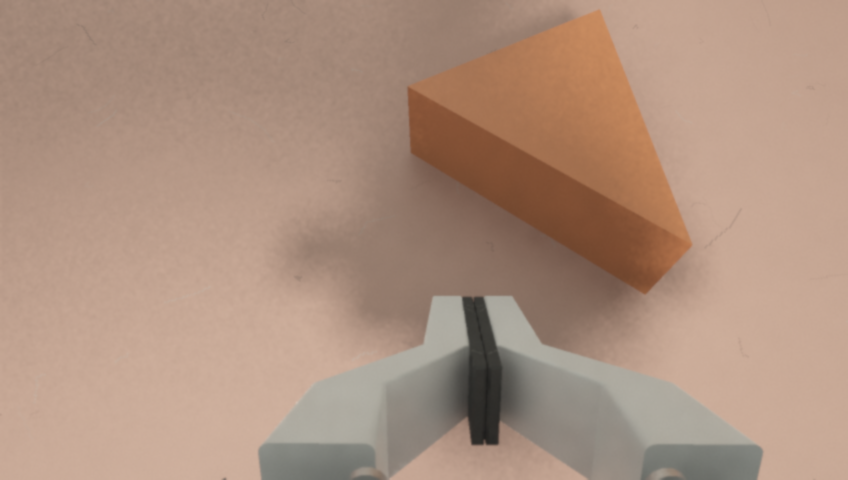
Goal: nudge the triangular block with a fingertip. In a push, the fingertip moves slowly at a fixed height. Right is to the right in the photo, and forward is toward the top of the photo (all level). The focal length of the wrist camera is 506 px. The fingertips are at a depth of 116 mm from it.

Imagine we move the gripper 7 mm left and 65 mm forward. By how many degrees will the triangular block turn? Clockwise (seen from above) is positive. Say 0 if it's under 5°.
28

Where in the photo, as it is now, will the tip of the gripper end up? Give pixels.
(438, 115)

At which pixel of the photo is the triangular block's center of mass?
(549, 137)

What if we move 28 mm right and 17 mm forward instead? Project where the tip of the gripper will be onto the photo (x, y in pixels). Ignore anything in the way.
(580, 261)

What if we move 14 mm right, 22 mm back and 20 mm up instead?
(564, 409)

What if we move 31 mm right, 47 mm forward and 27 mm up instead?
(605, 92)

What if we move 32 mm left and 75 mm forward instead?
(356, 91)

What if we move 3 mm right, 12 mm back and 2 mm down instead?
(487, 381)
